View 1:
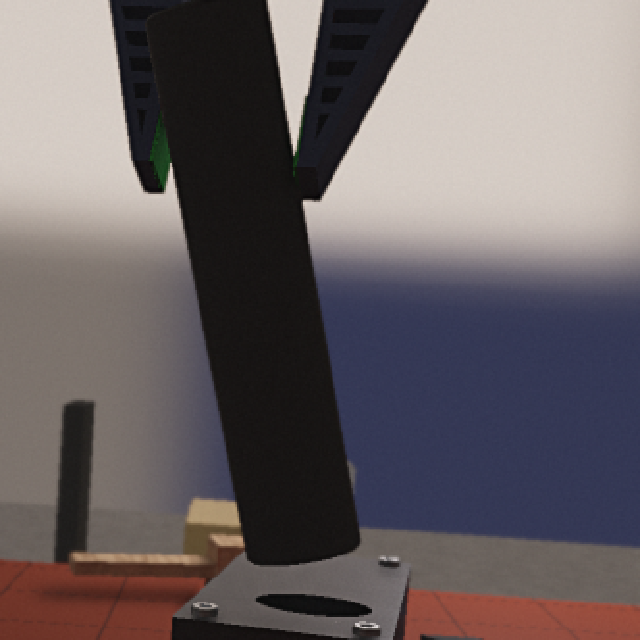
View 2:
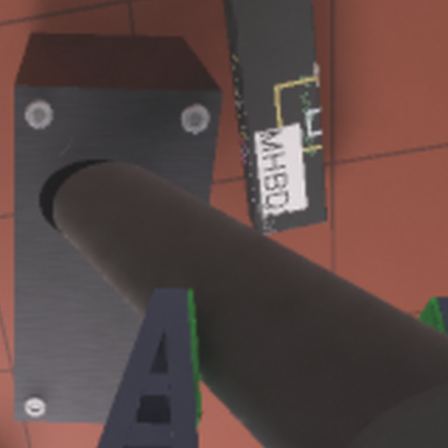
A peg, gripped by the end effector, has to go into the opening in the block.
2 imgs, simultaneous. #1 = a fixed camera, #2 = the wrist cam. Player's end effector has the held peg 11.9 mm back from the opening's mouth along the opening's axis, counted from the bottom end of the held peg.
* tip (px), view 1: [304, 552]
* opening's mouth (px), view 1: [313, 604]
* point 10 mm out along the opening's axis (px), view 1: [317, 560]
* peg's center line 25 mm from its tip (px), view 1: [283, 441]
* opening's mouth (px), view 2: [95, 201]
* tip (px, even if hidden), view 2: [109, 206]
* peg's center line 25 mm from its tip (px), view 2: [146, 234]
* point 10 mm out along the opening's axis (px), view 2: [96, 216]
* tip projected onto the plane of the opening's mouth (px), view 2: [108, 188]
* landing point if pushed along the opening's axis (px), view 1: [299, 606]
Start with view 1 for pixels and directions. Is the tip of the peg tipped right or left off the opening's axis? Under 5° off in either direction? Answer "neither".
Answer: right
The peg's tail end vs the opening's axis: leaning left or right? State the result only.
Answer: left
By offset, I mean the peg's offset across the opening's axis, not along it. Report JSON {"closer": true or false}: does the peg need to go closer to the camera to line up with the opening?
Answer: {"closer": false}
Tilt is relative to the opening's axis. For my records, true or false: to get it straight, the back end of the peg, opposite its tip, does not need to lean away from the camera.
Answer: False
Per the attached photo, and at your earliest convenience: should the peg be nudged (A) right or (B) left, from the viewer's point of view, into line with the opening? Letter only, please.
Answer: A
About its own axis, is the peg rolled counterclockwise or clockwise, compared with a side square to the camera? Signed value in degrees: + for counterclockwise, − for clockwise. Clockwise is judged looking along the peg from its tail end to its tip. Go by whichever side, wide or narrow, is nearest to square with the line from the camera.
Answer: -10
